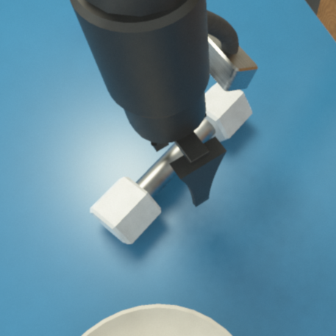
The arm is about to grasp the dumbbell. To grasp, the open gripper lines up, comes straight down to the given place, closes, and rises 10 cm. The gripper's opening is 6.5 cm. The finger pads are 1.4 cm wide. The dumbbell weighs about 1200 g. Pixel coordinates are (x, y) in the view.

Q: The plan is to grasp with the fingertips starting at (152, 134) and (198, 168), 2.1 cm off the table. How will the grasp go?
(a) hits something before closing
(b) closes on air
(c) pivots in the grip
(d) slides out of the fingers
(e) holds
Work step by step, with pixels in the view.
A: Way in: clear.
The fingers overlap it by 1.6 cm from their tips.
Width at the pads: 2.4 cm
Once gripped, the pads press on it head-on.
Weight: about 1200 g
Center of mass: (175, 158), 0.7 cm horizontally from the middle of where it's gripped
The pads can hold that.
Answer: e
